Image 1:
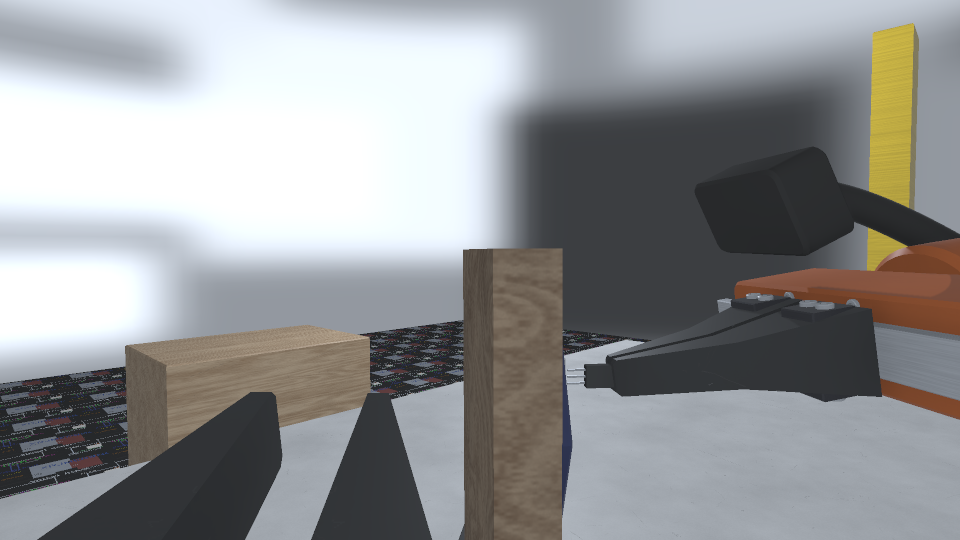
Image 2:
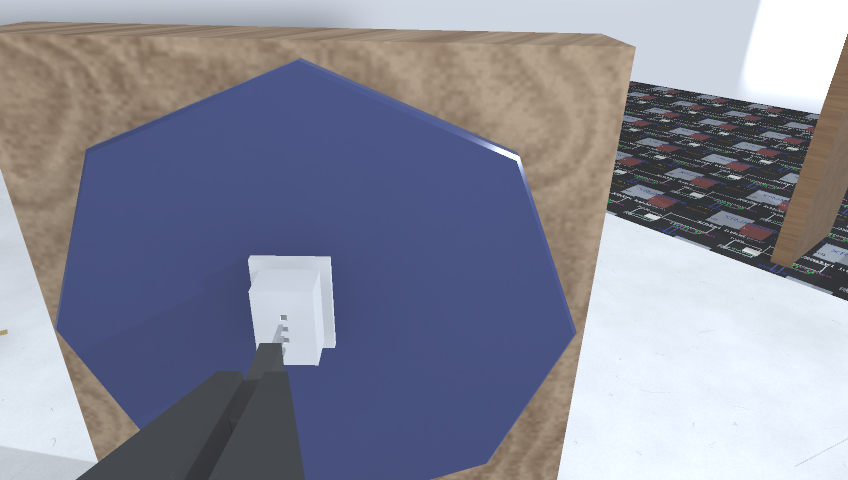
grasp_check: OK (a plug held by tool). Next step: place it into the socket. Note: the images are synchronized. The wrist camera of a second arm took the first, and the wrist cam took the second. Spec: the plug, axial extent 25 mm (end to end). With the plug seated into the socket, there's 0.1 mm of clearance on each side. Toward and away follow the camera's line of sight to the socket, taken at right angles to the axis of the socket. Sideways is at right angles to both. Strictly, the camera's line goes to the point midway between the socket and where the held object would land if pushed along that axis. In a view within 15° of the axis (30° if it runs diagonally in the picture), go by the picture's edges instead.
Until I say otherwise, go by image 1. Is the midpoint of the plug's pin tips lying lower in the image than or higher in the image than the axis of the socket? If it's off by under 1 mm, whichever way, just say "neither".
neither

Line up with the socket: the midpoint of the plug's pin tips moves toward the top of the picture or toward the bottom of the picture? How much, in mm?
0 mm

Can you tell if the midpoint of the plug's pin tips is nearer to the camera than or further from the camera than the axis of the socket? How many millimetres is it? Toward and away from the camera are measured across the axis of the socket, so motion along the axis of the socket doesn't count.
0 mm

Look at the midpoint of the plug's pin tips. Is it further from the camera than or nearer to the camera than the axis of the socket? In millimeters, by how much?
0 mm

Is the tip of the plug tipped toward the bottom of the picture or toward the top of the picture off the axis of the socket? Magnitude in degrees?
0 degrees
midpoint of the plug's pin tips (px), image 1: [567, 376]
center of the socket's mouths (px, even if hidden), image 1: [561, 376]
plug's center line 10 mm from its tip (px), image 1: [592, 376]
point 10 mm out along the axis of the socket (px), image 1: [586, 376]
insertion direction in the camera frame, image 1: [-0.99, 0.01, -0.10]
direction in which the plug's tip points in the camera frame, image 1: [-0.99, 0.01, -0.11]
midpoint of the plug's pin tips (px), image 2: [282, 337]
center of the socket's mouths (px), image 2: [284, 329]
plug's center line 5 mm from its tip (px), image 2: [276, 355]
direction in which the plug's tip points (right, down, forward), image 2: [-0.02, -0.45, 0.89]
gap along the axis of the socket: 2 mm
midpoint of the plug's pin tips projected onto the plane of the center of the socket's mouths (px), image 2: [284, 330]
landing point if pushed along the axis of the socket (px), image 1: [561, 376]
